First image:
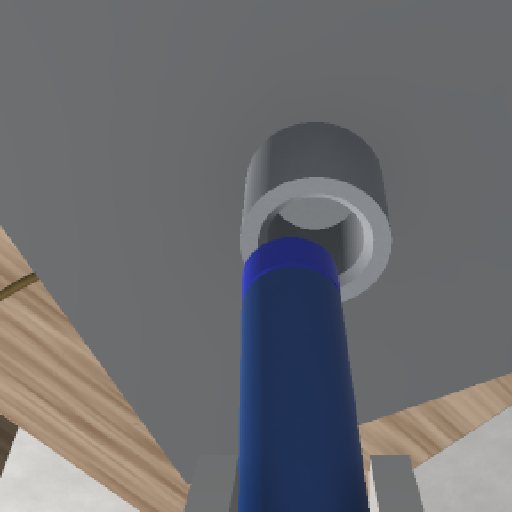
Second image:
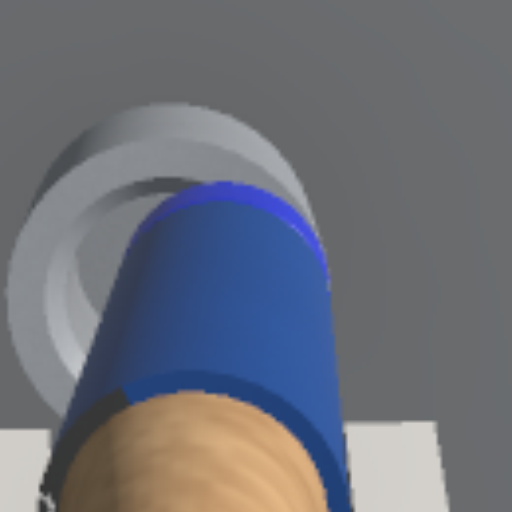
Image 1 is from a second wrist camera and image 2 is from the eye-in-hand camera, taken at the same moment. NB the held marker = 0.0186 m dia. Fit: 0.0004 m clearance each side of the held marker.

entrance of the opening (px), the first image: (315, 244)
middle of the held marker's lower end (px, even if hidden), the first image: (289, 275)
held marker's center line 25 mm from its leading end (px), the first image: (294, 354)
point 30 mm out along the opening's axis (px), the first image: (317, 334)
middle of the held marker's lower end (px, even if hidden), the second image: (224, 283)
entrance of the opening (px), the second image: (169, 301)
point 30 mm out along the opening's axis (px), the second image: (166, 379)
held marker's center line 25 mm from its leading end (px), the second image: (216, 348)
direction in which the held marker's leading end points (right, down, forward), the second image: [0.03, -0.30, 0.95]
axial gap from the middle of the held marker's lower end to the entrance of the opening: 6.8 mm
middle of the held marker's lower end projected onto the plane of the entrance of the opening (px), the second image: (223, 269)
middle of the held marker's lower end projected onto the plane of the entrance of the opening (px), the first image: (290, 256)

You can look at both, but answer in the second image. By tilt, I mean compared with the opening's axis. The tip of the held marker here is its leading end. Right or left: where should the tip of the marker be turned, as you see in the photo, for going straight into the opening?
left

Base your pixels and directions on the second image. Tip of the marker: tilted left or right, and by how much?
Right by 2.5°

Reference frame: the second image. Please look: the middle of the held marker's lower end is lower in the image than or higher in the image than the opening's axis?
higher

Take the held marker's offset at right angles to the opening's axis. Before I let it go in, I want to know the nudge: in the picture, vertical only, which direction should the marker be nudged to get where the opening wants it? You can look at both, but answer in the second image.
Down

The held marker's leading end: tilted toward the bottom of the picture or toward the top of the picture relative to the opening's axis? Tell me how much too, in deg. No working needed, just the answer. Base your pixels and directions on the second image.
0.1° up
